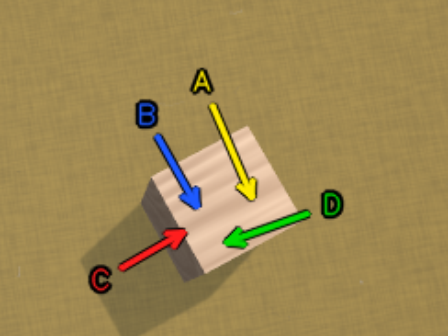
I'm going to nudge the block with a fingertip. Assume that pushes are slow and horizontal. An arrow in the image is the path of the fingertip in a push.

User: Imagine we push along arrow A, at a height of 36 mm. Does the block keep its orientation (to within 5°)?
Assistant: No
